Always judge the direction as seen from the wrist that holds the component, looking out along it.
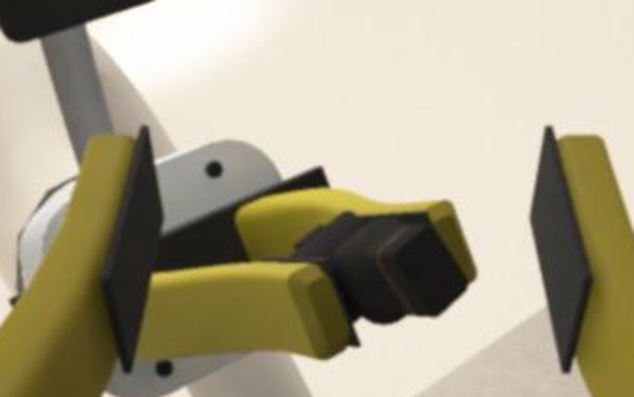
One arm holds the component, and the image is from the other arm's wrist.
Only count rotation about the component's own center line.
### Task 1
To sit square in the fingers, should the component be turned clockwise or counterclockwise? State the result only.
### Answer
Counterclockwise
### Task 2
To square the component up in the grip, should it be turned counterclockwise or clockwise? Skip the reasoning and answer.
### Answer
Counterclockwise
